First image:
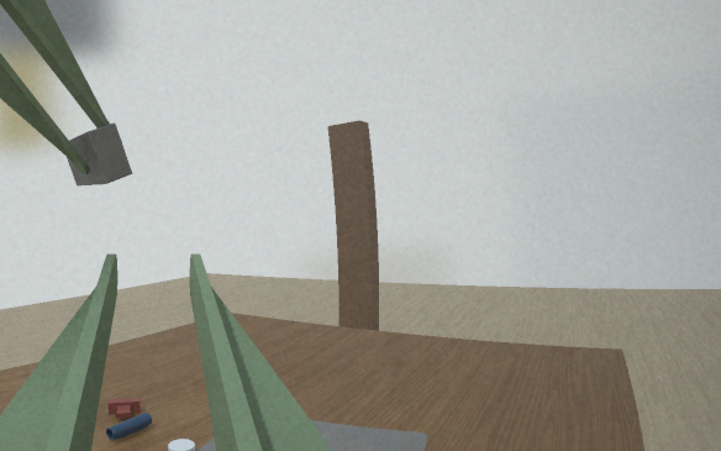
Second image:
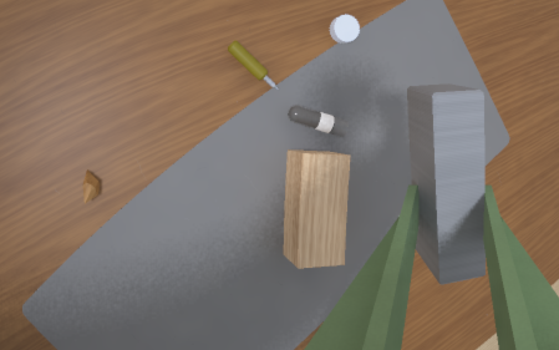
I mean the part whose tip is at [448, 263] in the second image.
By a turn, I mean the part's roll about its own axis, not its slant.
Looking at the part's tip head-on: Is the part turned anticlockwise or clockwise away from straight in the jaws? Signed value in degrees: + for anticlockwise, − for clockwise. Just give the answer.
-19.8
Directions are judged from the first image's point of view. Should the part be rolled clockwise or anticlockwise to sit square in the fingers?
Anticlockwise
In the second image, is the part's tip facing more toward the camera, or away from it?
Away
